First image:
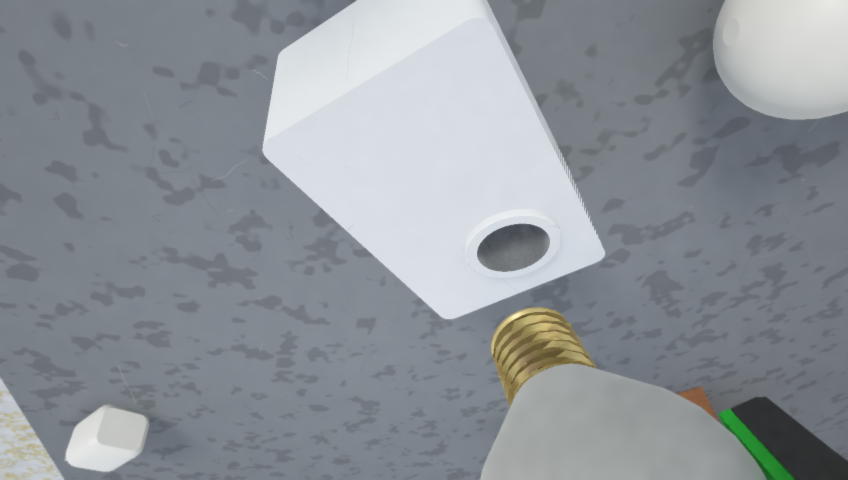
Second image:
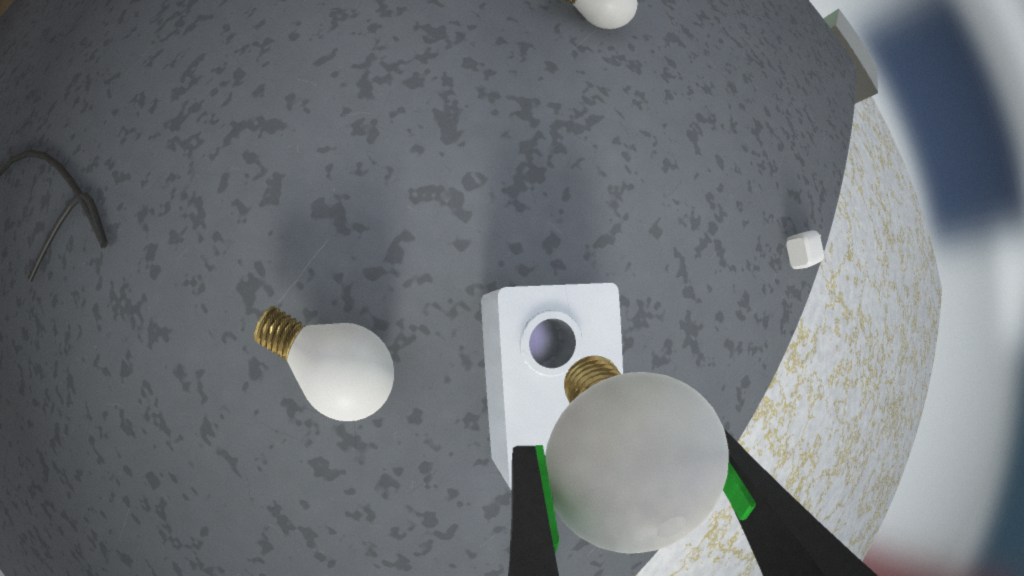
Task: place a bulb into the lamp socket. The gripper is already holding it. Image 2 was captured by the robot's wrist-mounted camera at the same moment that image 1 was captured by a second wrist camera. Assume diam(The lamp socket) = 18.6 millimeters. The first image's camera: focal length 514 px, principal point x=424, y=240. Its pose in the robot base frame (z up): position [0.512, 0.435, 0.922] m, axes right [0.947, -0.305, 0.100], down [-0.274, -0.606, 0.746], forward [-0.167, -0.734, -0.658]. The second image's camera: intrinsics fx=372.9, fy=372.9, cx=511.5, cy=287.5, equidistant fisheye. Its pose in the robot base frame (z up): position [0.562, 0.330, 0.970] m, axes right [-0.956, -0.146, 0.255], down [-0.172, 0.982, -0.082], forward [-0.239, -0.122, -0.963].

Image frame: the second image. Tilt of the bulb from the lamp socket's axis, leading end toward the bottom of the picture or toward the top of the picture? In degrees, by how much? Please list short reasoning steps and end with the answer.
Leading end at x=590, y=380
50 mm back along its center line: x=655, y=497
If it were straight, that would be at x=712, y=416
The difference has a component of 91.8 px toward the bottom of the picture
At about 5.4 px/mm, that's 91.8 / 5.4 = 17.0 mm
Its rear end leans asin(17.0 / 50) = 20° that way, so its leading end points toward the top of the picture
Final answer: 20° up

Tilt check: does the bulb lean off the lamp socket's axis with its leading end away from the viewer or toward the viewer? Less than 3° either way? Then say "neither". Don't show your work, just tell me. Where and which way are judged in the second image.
away

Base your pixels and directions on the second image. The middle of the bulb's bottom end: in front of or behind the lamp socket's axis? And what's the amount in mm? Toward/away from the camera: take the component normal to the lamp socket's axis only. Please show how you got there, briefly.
The second image: leading end at x=590, y=380, lamp socket at x=553, y=343
The first image: leading end at x=530, y=339, lamp socket at x=513, y=248
Let g be the gap along the axis, d the offset away from the second image's camera, and s the offset downward in the second image
s ≈ 8.8 mm
In the second image it looks 12.8 mm out along the axis: 0.36 g + 0.93 d - 0.08 s = 12.8
In the first image it looks 18.3 mm out along the axis: 0.79 g - 0.06 d - 0.61 s = 18.3
Solving: g = 30.2 mm, d = 2.8 mm
Final answer: 2.8 mm behind
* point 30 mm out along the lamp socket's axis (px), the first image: x=543, y=355
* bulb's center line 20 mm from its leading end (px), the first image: x=566, y=415
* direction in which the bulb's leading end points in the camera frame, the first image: [-0.12, -0.46, 0.88]
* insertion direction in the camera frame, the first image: [-0.10, -0.75, 0.66]
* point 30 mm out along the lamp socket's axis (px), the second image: x=589, y=349
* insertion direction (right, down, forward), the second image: [-0.26, 0.08, 0.96]
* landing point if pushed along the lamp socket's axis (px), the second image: x=553, y=368
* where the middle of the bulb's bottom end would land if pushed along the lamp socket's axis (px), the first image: x=500, y=228

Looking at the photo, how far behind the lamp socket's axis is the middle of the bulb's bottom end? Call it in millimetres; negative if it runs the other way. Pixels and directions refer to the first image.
-9.0

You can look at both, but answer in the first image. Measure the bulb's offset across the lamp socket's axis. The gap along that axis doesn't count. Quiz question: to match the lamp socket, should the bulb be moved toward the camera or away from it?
Away from it
